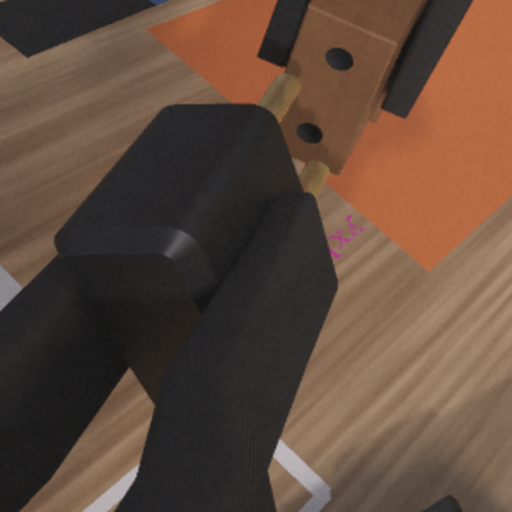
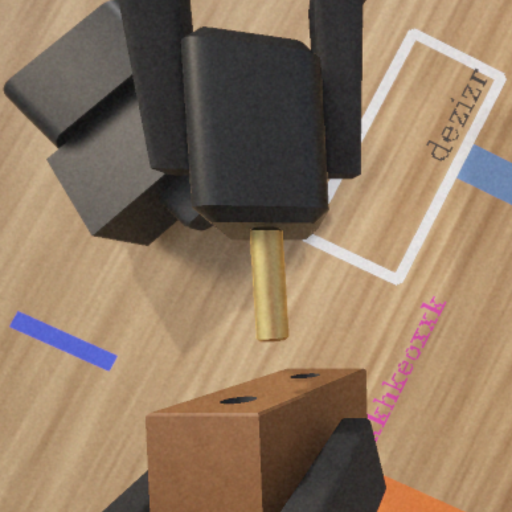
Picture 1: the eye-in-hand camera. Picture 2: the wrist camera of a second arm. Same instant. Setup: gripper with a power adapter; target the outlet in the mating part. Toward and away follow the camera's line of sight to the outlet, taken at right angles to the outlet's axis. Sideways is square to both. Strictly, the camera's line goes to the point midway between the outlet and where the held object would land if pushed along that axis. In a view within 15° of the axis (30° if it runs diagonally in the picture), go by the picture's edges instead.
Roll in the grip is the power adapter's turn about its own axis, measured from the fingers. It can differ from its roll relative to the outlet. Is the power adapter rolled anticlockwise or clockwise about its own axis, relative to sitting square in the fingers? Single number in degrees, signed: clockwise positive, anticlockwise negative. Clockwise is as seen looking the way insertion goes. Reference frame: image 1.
0

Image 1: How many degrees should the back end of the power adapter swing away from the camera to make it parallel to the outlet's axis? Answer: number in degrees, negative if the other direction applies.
-1

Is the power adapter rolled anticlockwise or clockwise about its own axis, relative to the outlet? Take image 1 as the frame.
Anticlockwise

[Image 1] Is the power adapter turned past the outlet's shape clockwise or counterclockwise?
counterclockwise

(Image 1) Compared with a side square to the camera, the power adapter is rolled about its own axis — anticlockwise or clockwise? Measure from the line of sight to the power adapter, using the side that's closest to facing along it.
Anticlockwise

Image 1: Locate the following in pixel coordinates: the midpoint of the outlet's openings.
(324, 97)

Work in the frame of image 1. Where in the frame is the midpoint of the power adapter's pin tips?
(303, 126)

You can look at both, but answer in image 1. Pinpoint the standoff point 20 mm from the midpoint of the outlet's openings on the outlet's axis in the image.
(276, 171)

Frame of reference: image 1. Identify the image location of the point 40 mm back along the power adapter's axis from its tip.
(187, 329)

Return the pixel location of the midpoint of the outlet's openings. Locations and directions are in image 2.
(274, 386)

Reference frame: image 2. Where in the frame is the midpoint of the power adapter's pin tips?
(274, 336)

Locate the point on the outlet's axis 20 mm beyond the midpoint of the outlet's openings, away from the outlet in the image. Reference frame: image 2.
(270, 269)

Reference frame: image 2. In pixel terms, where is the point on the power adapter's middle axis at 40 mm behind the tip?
(259, 96)

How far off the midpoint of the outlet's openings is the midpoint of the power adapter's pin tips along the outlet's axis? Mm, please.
8.7 mm

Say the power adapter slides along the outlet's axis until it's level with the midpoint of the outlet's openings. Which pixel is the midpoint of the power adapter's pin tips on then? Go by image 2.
(275, 386)

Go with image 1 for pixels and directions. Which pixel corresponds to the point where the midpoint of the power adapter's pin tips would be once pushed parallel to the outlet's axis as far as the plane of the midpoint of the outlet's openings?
(323, 97)
